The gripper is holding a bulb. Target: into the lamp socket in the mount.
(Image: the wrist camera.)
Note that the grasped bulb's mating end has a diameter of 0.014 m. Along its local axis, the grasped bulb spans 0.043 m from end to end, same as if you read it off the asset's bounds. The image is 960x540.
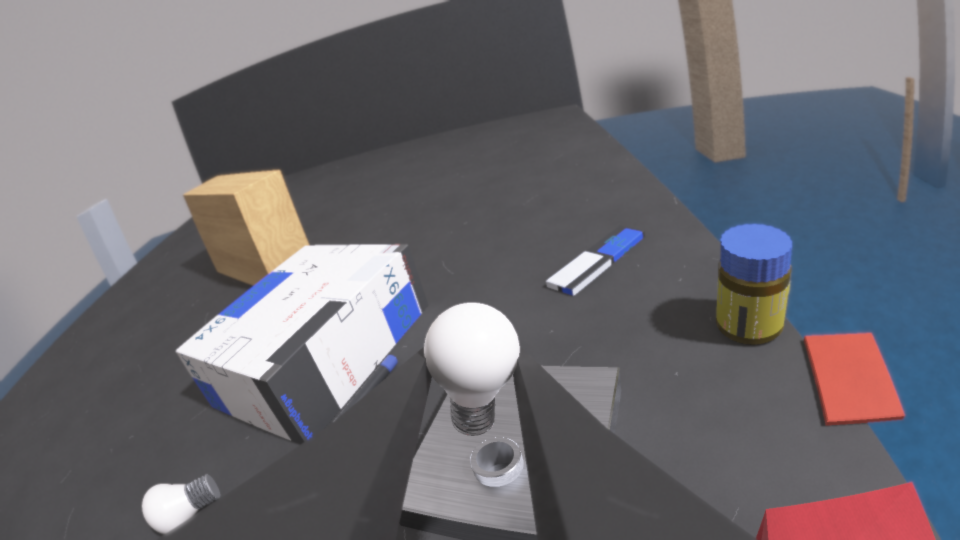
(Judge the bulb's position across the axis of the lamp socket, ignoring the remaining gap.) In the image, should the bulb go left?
No

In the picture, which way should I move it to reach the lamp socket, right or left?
right

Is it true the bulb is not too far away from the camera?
Yes

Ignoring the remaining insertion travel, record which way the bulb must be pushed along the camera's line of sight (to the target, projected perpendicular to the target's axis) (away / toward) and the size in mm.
Away, 10.3 mm

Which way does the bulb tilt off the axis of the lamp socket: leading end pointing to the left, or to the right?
left

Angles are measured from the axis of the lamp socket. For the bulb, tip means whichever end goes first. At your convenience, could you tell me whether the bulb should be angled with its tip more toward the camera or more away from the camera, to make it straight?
Toward

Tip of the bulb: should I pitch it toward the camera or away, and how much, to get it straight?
Toward, 7.2°
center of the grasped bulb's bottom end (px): (472, 419)
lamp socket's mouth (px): (494, 456)
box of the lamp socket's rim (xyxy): [476, 441, 513, 471]
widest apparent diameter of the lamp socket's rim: 39 px
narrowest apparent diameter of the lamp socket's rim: 29 px
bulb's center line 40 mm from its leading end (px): (471, 322)
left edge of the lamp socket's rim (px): (476, 462)
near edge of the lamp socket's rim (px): (500, 470)
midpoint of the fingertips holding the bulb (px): (472, 361)
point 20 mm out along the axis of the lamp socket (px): (483, 421)
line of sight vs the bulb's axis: 39.3 deg
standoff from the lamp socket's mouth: 32.7 mm
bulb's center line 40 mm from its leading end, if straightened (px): (437, 319)
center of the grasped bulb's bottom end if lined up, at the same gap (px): (474, 396)
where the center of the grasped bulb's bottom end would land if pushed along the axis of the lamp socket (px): (494, 478)
